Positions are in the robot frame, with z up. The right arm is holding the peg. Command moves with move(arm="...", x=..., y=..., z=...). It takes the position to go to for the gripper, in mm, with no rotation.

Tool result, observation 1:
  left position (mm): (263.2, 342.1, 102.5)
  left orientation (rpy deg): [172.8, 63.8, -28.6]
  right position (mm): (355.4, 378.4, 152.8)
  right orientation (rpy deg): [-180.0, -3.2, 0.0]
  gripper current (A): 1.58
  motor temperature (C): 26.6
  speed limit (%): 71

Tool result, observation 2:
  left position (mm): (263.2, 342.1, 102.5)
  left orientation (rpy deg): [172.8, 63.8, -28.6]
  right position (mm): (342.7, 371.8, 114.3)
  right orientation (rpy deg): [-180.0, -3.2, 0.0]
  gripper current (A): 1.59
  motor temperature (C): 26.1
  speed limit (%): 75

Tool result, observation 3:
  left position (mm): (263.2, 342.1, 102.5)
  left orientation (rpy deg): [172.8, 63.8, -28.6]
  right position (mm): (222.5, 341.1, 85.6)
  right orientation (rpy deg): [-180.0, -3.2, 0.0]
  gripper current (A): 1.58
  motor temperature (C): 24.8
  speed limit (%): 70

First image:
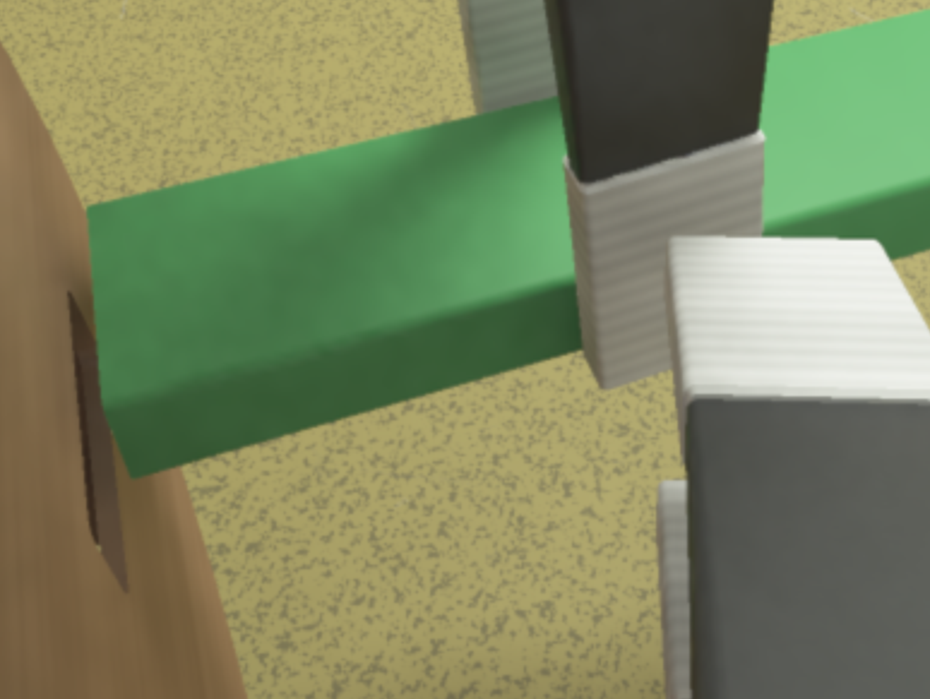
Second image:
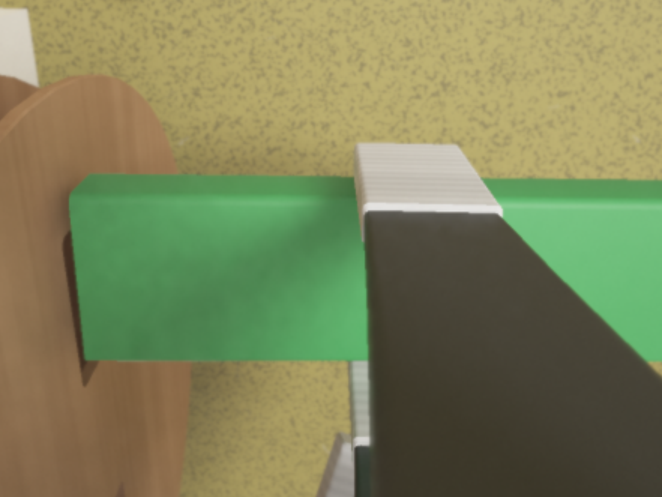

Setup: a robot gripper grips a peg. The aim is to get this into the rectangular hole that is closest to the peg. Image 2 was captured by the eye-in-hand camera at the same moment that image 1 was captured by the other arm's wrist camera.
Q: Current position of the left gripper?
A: (263.2, 342.1, 102.5)

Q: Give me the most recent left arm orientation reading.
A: [172.8, 63.8, -28.6]

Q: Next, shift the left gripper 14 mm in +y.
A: move(arm="left", x=263.2, y=356.1, z=102.5)

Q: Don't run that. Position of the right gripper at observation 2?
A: (342.7, 371.8, 114.3)
